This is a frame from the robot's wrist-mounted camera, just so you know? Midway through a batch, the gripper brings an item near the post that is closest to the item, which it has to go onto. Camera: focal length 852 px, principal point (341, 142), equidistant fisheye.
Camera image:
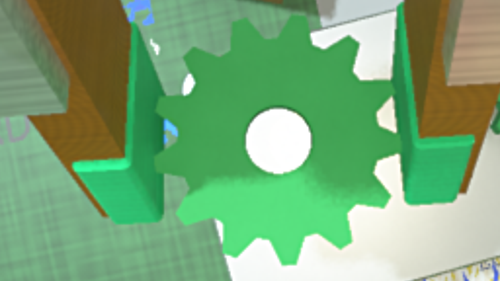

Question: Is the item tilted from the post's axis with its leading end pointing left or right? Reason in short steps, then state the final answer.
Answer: Leading end at (278, 141)
10 mm back along its center line: (278, 139)
If it were straight, that would be at (274, 139)
The difference has a component of 3.9 px right
At about 6.02 px/mm, that's 3.9 / 6.02 = 0.6 mm
Its tail end leans asin(0.6 / 10) = 3° that way, so its leading end points left
Answer: Left
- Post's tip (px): (296, 141)
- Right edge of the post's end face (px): (323, 141)
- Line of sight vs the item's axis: 2°
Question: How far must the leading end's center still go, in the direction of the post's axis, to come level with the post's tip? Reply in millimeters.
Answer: Hard to tell from nearly end-on: probably 12 to 30 mm. A look from the side would help.
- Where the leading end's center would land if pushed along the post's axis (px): (283, 143)
